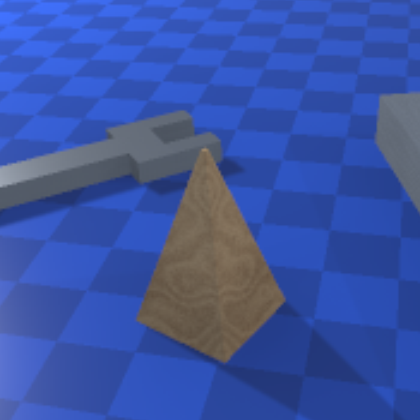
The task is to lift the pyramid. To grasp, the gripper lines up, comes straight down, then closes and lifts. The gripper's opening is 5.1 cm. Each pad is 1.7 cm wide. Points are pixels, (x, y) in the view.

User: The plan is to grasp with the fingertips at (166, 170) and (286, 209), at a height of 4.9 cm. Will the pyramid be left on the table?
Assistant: No.
